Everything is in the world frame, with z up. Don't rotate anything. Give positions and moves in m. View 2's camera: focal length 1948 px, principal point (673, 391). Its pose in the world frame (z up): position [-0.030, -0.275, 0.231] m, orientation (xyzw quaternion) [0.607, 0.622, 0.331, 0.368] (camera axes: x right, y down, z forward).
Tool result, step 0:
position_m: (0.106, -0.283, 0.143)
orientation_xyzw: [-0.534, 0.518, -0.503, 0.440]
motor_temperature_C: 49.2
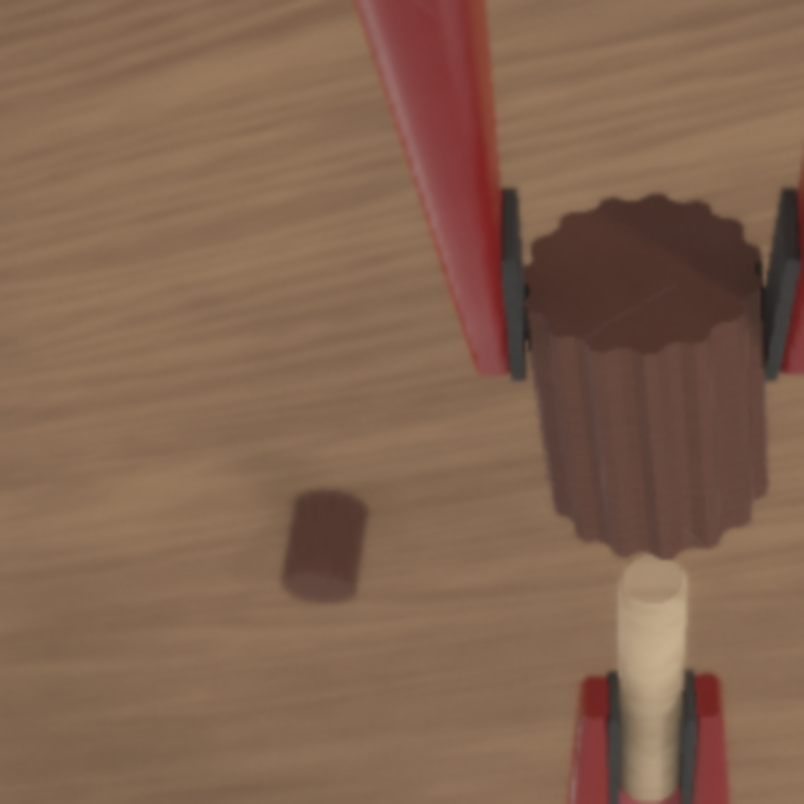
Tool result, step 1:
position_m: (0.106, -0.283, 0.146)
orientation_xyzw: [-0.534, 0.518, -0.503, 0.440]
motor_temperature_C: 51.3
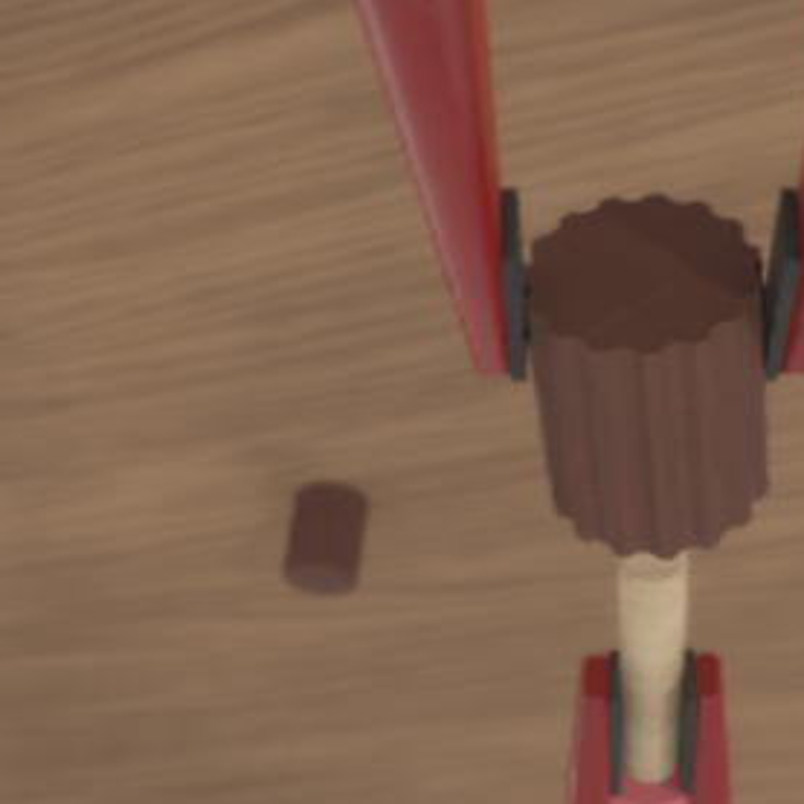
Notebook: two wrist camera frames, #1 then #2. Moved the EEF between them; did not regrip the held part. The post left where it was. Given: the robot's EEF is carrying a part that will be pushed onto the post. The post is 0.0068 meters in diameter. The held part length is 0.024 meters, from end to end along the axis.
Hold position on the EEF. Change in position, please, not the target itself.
(0.000, 0.000, 0.000)
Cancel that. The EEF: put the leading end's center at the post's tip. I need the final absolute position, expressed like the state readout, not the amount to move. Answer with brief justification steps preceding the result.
Now at (0.106, -0.283, 0.146)
Move by (0.023, -0.001, -0.003)
x: 0.106 + 0.023 = 0.129
y: -0.283 - 0.001 = -0.284
z: 0.146 - 0.003 = 0.143
Answer: (0.129, -0.284, 0.143)
